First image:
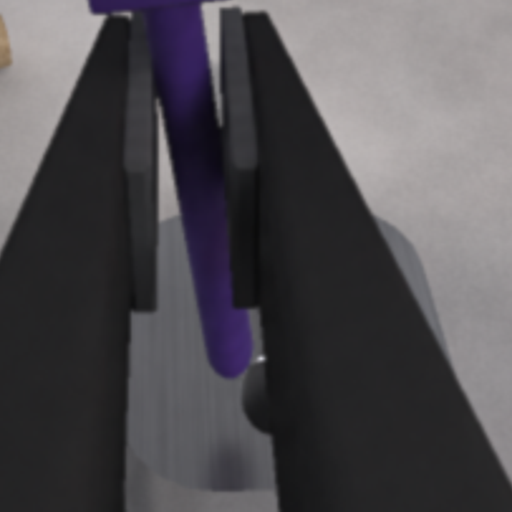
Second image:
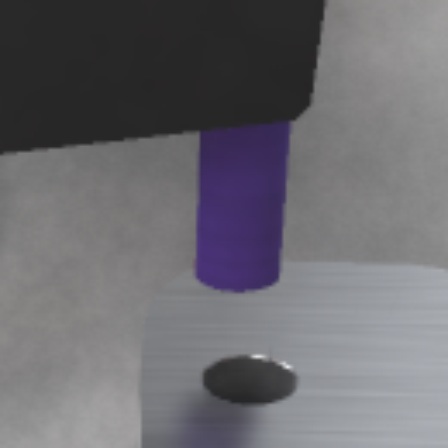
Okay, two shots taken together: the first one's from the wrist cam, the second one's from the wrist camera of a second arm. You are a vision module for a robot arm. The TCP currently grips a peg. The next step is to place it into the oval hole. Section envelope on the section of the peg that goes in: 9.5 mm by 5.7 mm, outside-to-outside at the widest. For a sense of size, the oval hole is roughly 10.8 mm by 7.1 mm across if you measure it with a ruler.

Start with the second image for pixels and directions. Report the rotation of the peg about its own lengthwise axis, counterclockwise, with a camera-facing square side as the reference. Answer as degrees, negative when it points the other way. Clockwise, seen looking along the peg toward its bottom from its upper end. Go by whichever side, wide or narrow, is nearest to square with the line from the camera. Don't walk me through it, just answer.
4
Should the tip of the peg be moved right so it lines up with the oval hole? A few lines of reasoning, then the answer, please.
Bottom at (237, 278), oval hole at (249, 379)
Gap along the axis ≈ 11.5 mm
Pushed straight in, it lands at (229, 346)
Its miss has a component of 23.9 px left
Scale that way ≈ 8.64 px/mm
Offset = 23.9 / 8.64 = 2.8 mm
Final answer: yes
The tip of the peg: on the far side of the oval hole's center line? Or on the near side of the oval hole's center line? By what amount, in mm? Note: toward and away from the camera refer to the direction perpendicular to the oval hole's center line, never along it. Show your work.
The second image: bottom at (237, 278), oval hole at (249, 379)
The first image: bottom at (229, 346), oval hole at (269, 394)
Let g be the gap along the axis, d the offset away from the second image's camera, and s the offset to the right in the second image
s ≈ -2.8 mm
In the second image it looks 11.0 mm out along the axis: 0.64 g + 0.77 d + 0.01 s = 11.0
In the first image it looks -4.8 mm across the axis (right is positive): -1.0 d + 0.01 s = -4.8
Solving: g = 11.5 mm, d = 4.8 mm
Final answer: 4.8 mm to the far side
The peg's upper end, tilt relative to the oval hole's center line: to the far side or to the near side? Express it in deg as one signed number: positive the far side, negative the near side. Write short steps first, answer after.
If it were straight, the peg would be seen about 43° from end-on
It's seen about 49° from end-on
Its upper end leans 49 - 43 = 6° to the far side, so its bottom points to the near side
Final answer: 6
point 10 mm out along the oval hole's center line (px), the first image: (270, 339)
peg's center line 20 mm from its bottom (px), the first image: (208, 225)
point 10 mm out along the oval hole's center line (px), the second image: (257, 322)
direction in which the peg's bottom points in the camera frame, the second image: [-0.03, 0.76, 0.65]
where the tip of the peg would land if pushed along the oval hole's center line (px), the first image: (230, 411)
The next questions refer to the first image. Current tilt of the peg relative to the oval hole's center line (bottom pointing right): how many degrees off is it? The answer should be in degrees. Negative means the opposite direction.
6
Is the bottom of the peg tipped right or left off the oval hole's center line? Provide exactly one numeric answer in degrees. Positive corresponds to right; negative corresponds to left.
6
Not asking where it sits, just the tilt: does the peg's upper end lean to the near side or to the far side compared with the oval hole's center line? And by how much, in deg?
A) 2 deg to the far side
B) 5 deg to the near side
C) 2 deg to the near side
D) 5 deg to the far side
C
